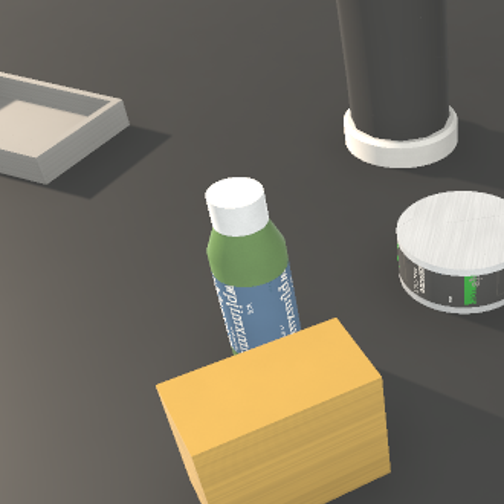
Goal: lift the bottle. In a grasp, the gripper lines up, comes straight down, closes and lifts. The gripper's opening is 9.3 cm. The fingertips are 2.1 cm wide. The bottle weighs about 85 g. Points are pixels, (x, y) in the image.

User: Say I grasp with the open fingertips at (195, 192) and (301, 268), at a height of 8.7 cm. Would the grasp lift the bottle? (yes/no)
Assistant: yes
